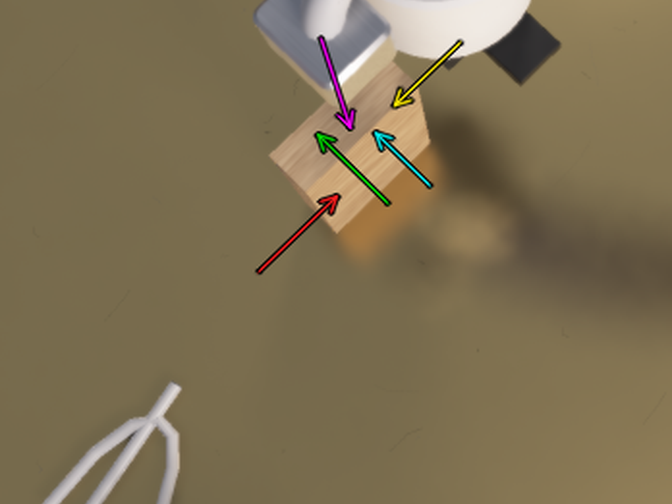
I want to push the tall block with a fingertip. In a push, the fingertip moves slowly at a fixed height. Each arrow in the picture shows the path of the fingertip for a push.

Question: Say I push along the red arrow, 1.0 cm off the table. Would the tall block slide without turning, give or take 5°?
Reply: Yes.
